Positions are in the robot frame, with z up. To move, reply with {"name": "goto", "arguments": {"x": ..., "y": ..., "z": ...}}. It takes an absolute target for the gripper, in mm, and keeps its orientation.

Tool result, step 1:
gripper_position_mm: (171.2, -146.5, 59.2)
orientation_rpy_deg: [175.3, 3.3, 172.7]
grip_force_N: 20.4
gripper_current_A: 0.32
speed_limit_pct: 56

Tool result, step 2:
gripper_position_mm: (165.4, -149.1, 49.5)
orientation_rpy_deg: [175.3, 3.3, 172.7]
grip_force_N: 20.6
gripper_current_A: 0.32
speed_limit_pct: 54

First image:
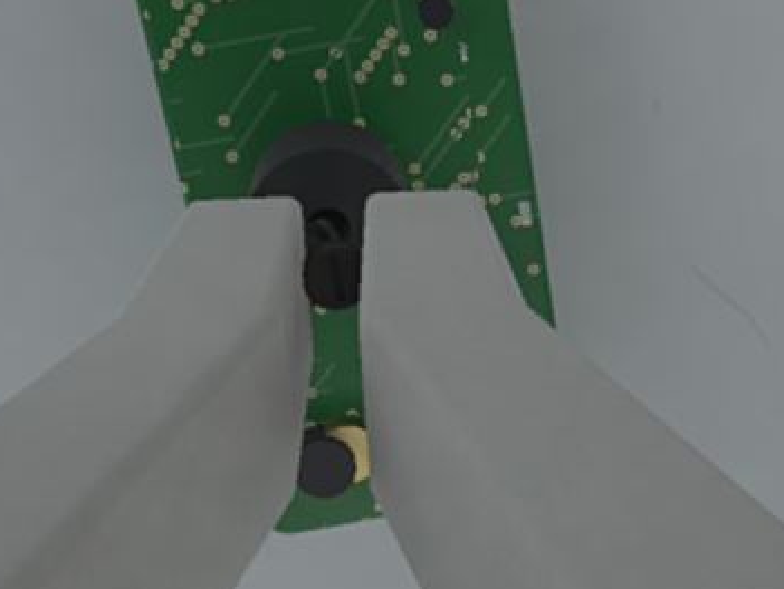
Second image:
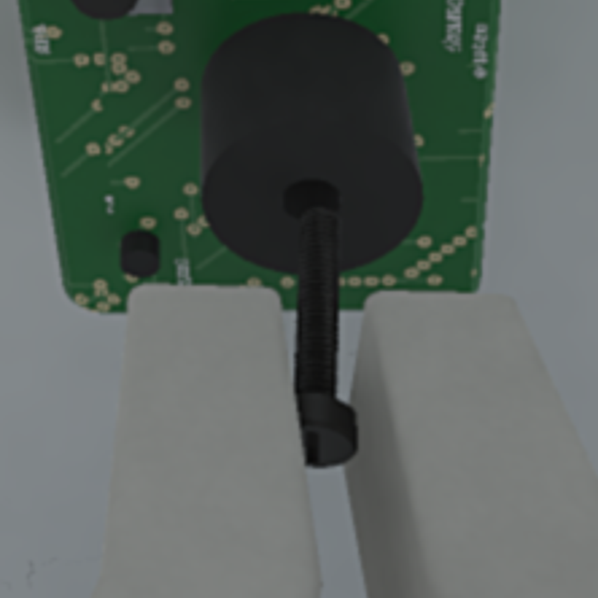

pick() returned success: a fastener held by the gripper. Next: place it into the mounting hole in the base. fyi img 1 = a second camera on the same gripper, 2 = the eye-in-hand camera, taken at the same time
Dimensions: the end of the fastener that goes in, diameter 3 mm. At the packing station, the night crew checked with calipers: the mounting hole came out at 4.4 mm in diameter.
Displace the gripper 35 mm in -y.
{"name": "goto", "arguments": {"x": 165.4, "y": -184.1, "z": 49.5}}
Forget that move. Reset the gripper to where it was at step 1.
{"name": "goto", "arguments": {"x": 171.2, "y": -146.5, "z": 59.2}}
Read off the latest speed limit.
54%
